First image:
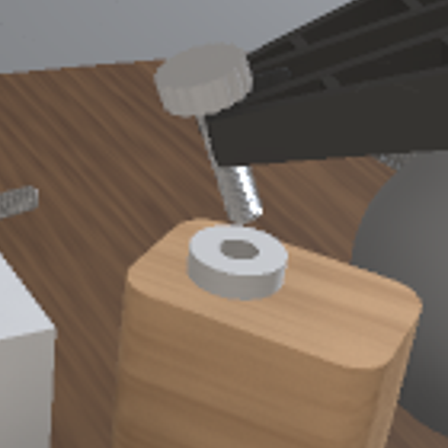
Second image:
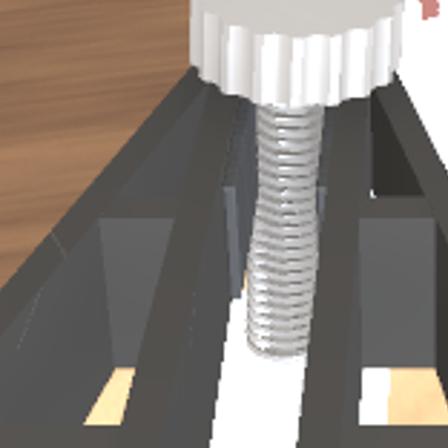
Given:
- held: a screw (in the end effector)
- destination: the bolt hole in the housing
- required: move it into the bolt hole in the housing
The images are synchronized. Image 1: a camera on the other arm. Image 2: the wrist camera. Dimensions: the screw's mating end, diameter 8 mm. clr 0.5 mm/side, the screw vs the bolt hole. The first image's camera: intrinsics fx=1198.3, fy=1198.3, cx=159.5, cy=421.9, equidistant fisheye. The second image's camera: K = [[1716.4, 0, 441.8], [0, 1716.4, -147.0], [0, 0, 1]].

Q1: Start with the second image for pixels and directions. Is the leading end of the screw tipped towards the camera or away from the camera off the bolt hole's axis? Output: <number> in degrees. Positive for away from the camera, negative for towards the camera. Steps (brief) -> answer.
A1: If it were straight, the screw would be seen about 31° from end-on
It's seen about 53° from end-on
Its back end leans 53 - 31 = 22° away from the camera, so its leading end points towards the camera
Answer: -22

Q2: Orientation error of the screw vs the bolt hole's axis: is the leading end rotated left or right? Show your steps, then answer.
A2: Leading end at [284, 339]
30 mm back along its center line: [295, 65]
If it were straight, that would be at [279, 153]
The difference has a component of 19.6 px right
At about 11.37 px/mm, that's 19.6 / 11.37 = 1.7 mm
Its back end leans asin(1.7 / 30) = 3° that way, so its leading end points left
Answer: left

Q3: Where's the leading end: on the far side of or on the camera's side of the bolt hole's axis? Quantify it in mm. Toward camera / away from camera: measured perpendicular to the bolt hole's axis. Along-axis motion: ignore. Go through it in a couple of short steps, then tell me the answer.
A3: The second image: leading end at [284, 339], bolt hole at [280, 377]
The first image: leading end at [246, 213], bolt hole at [238, 249]
Let g be the gap along the axis, d the offset away from the second image's camera, and s the offset to the right in the second image
s ≈ 0.6 mm
In the second image it looks 3.6 mm out along the axis: 0.49 g + 0.87 d = 3.6
In the first image it looks 8.0 mm out along the axis: 0.87 g - 0.22 d + 0.44 s = 8.0
Solving: g = 8.7 mm, d = -0.8 mm
Answer: camera's side, 0.8 mm
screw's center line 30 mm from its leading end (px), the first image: [209, 97]
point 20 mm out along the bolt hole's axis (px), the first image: [250, 169]
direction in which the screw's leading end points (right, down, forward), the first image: [0.29, 0.70, 0.65]
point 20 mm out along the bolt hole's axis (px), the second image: [276, 267]
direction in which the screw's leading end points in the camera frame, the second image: [-0.06, 0.93, 0.36]
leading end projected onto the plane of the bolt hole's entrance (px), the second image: [286, 384]
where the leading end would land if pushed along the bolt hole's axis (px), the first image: [241, 247]

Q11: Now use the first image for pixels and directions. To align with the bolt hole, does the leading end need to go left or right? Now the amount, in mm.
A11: left, 0.5 mm

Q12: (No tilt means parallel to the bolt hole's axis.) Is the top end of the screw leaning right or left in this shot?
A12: Left.
